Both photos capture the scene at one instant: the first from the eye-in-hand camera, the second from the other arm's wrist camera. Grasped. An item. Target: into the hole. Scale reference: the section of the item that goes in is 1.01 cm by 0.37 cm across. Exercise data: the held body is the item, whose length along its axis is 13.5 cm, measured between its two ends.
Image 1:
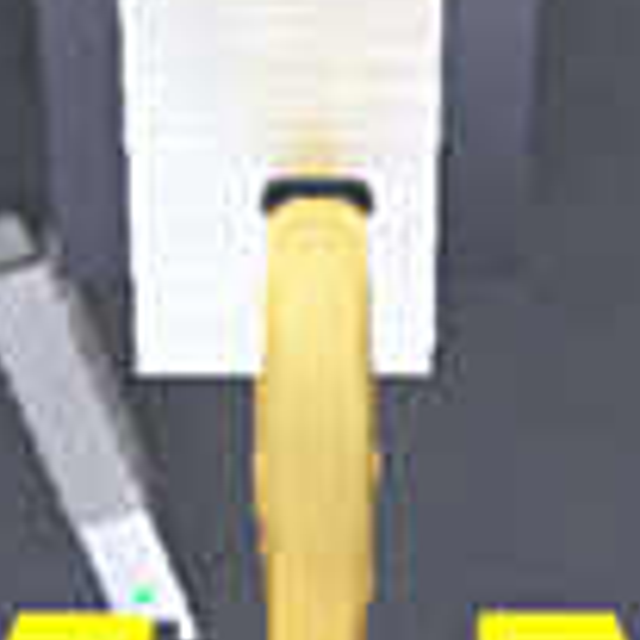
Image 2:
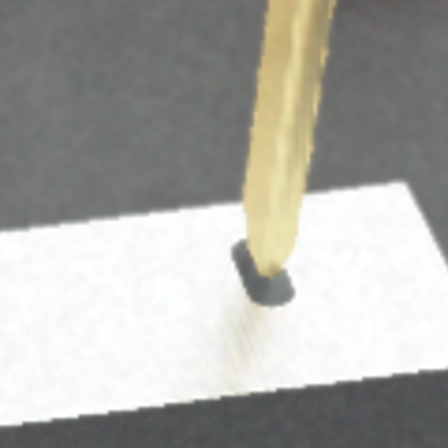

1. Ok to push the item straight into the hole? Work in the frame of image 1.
Yes. It's lined up and straight, so push it straight in.
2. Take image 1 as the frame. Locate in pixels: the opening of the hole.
[316, 201]
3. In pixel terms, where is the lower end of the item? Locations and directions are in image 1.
[316, 209]
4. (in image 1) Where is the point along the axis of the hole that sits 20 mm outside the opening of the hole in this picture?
[316, 299]
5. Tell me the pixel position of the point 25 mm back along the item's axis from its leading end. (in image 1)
[316, 335]
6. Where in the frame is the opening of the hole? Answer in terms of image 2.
[262, 271]
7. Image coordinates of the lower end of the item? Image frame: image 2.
[264, 259]
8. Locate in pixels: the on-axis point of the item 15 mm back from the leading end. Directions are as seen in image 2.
[282, 133]
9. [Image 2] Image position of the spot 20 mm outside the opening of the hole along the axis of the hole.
[286, 103]
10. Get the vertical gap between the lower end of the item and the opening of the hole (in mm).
1.6
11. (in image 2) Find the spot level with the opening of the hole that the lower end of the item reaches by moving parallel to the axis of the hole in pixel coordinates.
[262, 271]
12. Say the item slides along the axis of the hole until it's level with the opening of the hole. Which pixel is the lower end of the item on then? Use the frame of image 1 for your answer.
[316, 201]
